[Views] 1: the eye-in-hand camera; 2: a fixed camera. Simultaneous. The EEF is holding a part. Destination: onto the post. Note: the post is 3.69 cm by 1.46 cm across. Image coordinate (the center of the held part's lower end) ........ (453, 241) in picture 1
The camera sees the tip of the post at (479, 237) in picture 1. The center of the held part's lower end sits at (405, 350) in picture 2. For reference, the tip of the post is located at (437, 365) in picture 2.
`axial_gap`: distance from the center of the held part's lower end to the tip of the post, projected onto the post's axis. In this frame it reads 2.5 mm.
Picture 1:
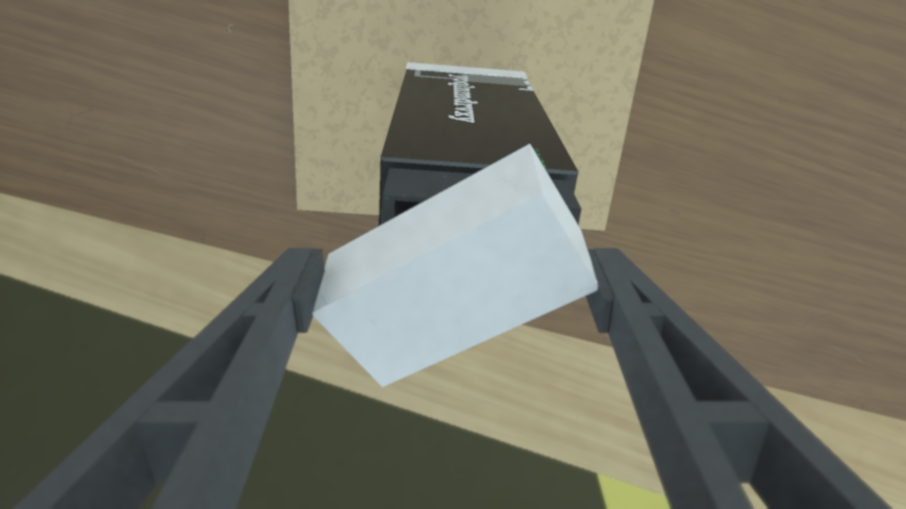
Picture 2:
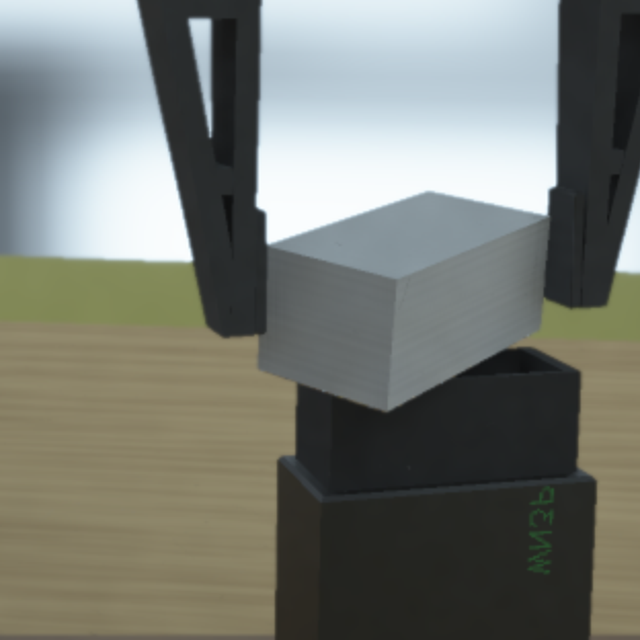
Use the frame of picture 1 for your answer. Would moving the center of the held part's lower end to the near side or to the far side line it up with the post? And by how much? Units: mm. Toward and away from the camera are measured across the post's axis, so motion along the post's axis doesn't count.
Far side, 0.7 mm
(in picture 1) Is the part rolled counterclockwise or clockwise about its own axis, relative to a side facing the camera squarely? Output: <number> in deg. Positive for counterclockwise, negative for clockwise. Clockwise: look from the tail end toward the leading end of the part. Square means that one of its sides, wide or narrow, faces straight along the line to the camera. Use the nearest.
31.6
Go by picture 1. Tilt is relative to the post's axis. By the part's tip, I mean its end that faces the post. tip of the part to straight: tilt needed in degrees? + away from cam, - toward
+6.7°
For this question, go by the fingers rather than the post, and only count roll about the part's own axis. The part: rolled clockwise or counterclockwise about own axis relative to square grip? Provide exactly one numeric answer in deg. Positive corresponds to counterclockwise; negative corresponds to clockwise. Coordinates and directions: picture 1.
31.7
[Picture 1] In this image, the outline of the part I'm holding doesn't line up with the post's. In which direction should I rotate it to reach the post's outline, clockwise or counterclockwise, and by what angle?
Clockwise, 36.2°.
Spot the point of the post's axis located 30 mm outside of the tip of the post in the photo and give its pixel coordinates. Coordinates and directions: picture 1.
(488, 327)
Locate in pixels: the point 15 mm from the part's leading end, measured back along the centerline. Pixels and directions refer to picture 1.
(453, 291)
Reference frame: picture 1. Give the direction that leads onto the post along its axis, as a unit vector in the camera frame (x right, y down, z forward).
[-0.01, -0.46, 0.89]
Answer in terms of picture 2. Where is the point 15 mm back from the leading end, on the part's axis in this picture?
(413, 248)
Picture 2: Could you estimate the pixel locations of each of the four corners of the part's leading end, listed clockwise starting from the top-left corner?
(257, 370), (419, 299), (540, 331), (386, 413)
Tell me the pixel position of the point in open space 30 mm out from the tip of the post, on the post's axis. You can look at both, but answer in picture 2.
(443, 155)
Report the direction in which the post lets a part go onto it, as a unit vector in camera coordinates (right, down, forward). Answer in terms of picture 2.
[0.00, 0.99, 0.13]
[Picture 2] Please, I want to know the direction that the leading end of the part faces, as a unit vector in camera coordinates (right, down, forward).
[-0.03, 0.97, 0.25]
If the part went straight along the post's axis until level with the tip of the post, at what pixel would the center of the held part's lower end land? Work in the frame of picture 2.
(404, 367)
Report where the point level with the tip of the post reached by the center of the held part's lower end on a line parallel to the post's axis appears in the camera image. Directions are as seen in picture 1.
(453, 235)
